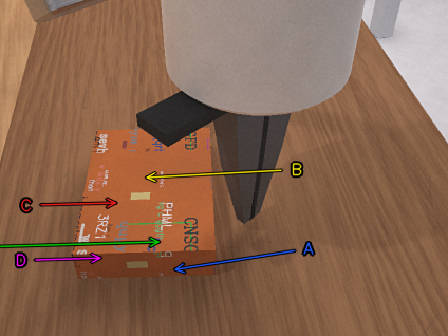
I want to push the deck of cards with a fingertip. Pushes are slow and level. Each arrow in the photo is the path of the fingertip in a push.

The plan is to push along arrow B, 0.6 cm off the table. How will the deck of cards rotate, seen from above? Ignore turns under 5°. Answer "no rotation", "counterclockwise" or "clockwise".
counterclockwise
